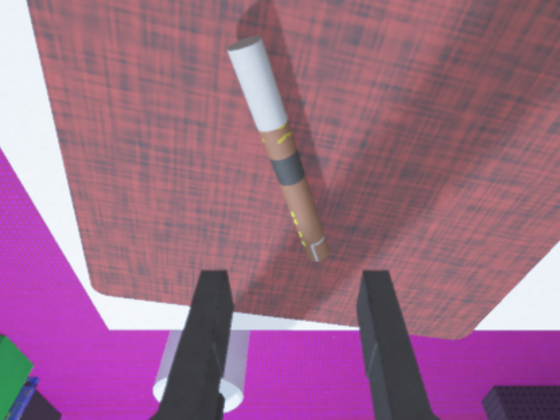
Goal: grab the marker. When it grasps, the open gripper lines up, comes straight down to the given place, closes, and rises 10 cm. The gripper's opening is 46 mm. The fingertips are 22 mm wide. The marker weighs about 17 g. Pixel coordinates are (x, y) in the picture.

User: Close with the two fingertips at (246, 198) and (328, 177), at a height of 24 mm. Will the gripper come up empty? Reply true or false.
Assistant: true
